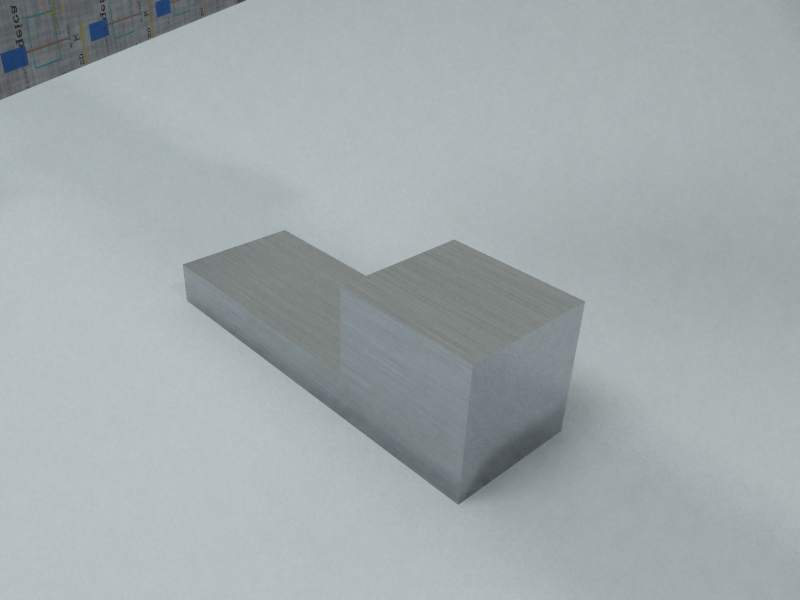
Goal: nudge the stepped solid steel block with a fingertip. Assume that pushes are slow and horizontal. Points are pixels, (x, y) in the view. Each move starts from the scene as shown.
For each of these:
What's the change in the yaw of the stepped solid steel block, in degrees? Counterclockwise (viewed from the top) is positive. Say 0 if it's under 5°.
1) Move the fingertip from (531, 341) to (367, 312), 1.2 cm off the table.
15
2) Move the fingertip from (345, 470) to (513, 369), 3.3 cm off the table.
18
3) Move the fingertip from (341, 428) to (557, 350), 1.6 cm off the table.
45
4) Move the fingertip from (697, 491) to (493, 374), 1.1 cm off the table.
11
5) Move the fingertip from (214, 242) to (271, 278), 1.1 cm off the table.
0
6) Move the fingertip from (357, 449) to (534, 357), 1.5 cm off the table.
41
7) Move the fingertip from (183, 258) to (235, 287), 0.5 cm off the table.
0
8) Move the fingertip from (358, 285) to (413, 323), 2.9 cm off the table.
0
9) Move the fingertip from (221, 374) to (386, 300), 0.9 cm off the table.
-42
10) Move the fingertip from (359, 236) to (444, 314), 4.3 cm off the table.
0
